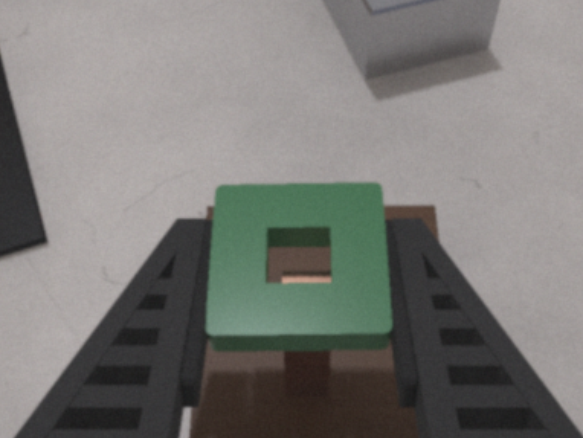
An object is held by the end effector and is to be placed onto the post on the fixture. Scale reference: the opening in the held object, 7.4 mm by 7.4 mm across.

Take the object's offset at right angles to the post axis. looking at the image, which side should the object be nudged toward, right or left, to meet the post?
right
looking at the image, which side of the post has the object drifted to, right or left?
left
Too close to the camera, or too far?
Too far.
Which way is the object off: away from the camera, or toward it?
away
